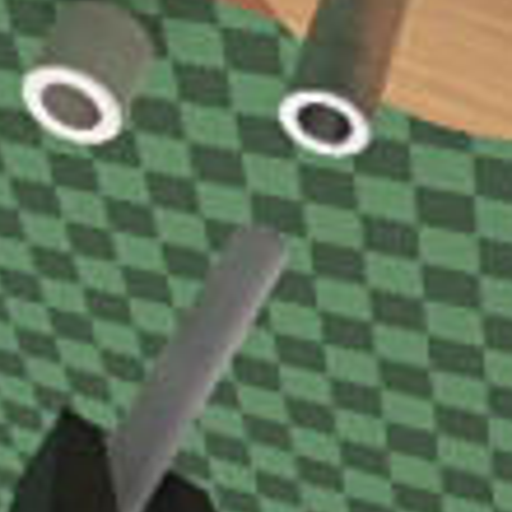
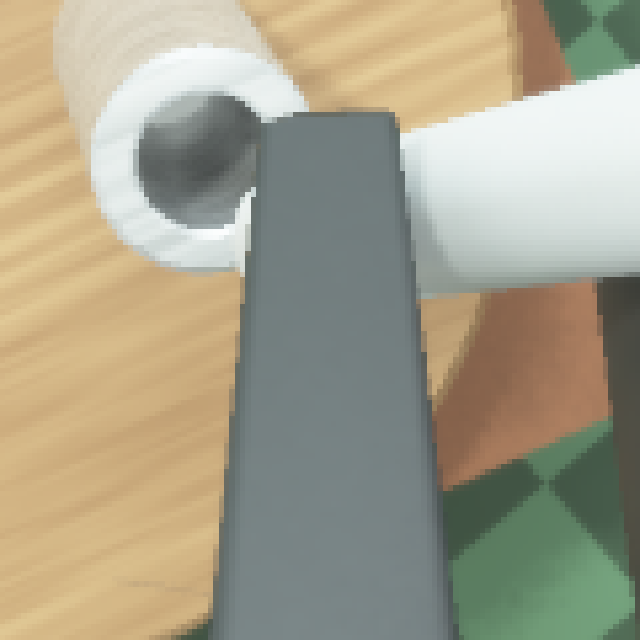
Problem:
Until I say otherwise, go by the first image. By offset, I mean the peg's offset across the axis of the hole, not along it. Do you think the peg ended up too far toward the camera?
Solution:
Yes
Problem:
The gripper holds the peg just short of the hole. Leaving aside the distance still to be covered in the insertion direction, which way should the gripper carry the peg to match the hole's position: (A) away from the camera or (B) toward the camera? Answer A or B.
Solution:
A
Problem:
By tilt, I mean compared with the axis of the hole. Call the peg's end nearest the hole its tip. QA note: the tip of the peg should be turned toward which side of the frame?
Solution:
Left
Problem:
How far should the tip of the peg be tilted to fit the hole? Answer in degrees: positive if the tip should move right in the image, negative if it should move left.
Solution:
-11°
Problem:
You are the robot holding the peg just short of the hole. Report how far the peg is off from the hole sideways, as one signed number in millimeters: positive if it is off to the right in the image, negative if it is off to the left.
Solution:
-2.3 mm
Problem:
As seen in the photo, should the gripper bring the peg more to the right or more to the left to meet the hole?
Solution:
It should bring it more to the right.
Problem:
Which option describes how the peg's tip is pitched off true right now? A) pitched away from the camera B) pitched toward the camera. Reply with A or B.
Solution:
B
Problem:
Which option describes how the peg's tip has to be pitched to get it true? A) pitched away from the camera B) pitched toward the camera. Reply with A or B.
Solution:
A
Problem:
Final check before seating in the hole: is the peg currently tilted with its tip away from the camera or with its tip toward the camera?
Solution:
It is tilted with its tip 11° toward the camera.
